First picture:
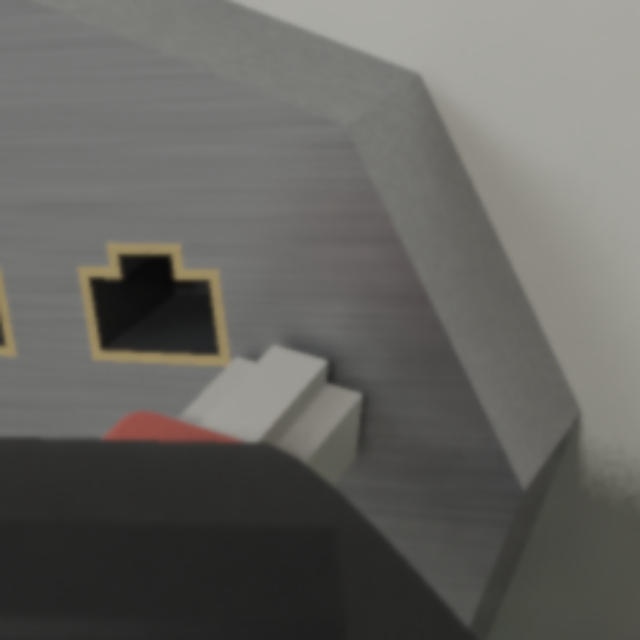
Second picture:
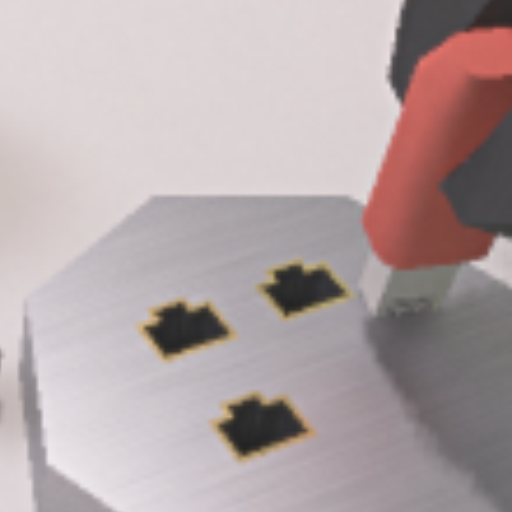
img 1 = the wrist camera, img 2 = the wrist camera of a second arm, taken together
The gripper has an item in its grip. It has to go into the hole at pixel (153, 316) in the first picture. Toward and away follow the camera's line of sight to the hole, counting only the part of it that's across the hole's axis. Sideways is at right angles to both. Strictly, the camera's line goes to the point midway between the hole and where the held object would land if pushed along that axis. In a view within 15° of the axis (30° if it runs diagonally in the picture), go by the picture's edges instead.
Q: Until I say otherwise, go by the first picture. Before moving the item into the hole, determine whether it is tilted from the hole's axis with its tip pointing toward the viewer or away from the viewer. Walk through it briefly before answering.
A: If it were straight, the item would be seen about 33° from end-on
It's seen about 39° from end-on
Its back end leans 39 - 33 = 6° away from the viewer, so its tip points toward the viewer
Final answer: Toward
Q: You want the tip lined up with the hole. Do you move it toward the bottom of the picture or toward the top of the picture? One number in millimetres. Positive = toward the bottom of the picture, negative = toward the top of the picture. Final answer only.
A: -14.0
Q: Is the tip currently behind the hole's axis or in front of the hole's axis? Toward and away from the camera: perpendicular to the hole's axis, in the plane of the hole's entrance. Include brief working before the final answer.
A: The first picture: tip at x=297, y=406, hole at x=153, y=316
The second picture: tip at x=399, y=296, hole at x=304, y=291
Let g be the gap along the axis, d the offset away from the first picture's camera, and s the offset downward in the first picture
s ≈ 14.0 mm
In the first picture it looks -5.1 mm out along the axis: 0.57 g + 0.82 d - 0.06 s = -5.1
In the second picture it looks 2.9 mm out along the axis: 0.73 g - 0.68 d - 0.09 s = 2.9
Solving: g = 0.5 mm, d = -5.6 mm
Final answer: In front
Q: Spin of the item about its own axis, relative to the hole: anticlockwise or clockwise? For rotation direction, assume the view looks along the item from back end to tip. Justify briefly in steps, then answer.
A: Across its tip, its midline runs from x=235, y=387 to x=359, y=425
Matched to the hole, that would run from x=236, y=401 to x=359, y=410
So it's rolled about 14° clockwise
Final answer: Clockwise
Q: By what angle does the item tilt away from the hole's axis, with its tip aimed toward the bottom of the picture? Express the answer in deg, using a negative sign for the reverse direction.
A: -4
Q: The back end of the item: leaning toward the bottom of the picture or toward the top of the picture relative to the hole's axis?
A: Down
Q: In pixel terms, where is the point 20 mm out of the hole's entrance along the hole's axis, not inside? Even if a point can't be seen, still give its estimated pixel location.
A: x=37, y=404
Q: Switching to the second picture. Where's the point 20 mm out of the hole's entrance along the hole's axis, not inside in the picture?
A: x=329, y=198
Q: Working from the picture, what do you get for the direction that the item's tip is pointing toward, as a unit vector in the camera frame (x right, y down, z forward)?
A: [-0.07, 0.63, 0.77]
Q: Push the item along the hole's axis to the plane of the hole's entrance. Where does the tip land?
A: x=398, y=299
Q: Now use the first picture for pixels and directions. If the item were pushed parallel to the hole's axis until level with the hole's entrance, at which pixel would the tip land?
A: x=299, y=403
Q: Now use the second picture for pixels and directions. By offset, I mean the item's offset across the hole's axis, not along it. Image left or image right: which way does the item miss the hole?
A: Image right
